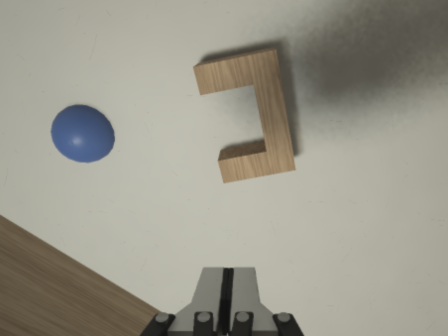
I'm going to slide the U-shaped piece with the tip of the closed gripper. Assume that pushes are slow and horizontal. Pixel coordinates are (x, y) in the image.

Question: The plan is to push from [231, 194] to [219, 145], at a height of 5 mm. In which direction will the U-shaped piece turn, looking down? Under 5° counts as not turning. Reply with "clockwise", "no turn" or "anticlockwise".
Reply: clockwise
